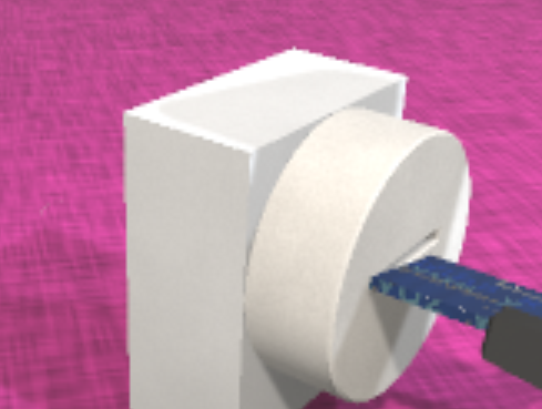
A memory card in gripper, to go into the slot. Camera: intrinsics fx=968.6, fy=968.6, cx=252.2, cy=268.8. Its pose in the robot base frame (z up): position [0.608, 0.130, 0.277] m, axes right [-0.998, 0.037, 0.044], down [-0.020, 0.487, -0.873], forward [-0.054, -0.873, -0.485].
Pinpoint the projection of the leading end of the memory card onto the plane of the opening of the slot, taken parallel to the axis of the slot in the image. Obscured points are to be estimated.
[400, 270]
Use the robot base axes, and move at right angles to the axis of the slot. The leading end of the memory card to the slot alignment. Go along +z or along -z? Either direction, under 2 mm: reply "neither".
neither
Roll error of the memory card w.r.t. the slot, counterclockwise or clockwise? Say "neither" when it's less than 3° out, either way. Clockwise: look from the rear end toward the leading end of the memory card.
clockwise
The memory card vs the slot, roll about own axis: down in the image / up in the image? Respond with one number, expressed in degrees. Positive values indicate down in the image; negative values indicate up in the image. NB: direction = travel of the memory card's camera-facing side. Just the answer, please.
-14
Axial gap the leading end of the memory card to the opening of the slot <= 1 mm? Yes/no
yes
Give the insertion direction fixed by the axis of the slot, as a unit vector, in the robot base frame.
[0.79, -0.61, 0.00]
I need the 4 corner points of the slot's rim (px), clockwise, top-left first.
[374, 278], [439, 228], [438, 239], [372, 291]
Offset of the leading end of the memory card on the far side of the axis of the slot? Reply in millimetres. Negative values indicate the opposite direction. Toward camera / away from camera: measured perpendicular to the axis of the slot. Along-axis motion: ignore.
-1.4
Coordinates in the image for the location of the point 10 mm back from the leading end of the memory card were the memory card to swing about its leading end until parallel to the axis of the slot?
[453, 289]
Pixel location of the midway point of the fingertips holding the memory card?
[525, 309]
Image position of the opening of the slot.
[407, 258]
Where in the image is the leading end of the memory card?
[401, 270]
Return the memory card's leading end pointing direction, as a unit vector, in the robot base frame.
[0.79, -0.61, 0.00]
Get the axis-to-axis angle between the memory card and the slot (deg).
0
